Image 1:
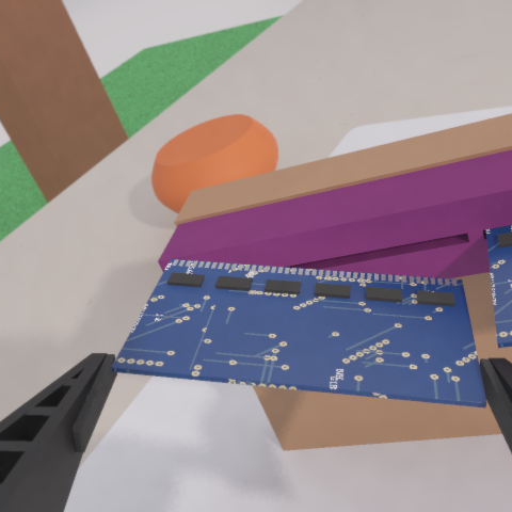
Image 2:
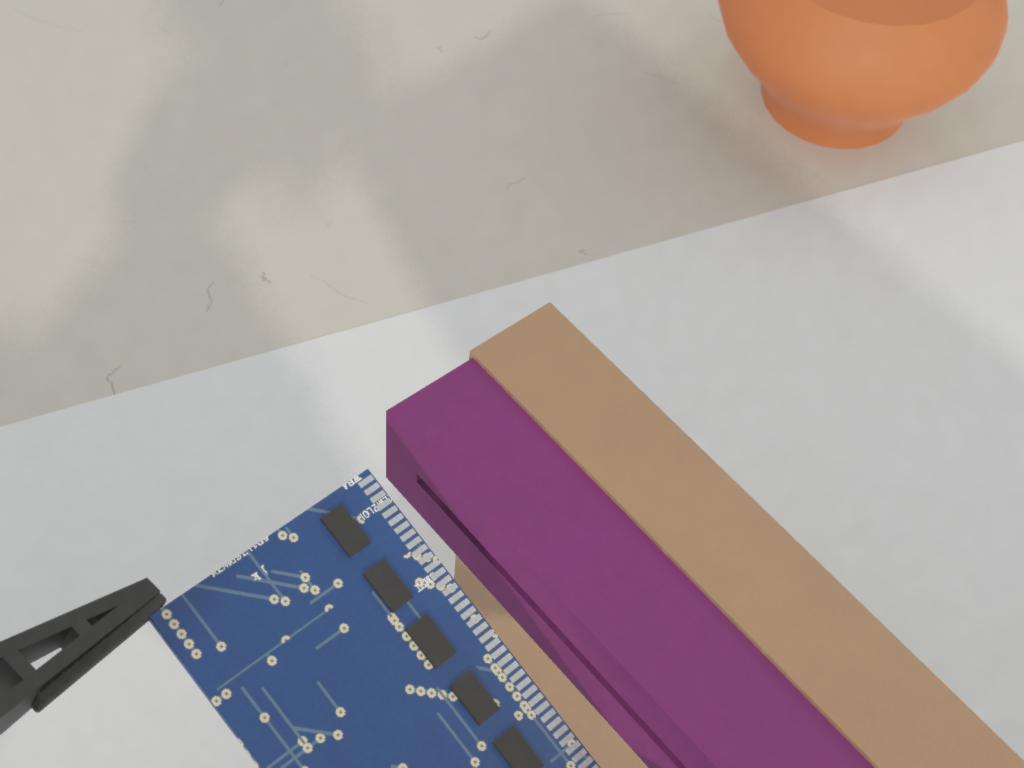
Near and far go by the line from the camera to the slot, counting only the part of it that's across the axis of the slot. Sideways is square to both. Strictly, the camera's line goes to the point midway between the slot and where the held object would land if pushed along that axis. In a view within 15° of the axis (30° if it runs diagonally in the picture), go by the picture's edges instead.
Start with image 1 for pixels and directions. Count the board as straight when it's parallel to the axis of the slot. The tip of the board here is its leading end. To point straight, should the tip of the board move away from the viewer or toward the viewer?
toward
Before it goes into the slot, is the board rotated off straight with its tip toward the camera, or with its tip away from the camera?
It's rotated with its tip away from the camera.
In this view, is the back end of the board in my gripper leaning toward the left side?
No
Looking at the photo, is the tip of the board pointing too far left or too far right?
It's pointing too far left.
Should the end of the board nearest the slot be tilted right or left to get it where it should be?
right
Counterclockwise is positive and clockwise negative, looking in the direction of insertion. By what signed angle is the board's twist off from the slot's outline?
-19°
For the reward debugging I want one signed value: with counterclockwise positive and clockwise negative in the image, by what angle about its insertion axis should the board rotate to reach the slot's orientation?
19°
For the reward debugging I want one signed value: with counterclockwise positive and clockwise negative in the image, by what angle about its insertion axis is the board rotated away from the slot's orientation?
-19°
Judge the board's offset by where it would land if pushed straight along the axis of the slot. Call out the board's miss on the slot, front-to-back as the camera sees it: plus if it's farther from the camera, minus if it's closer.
-5.8 mm
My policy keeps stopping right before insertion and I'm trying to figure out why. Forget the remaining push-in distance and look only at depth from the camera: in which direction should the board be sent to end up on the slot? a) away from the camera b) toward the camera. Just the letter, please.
a
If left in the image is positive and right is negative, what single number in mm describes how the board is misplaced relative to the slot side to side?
+3.3 mm
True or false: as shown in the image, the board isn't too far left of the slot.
False
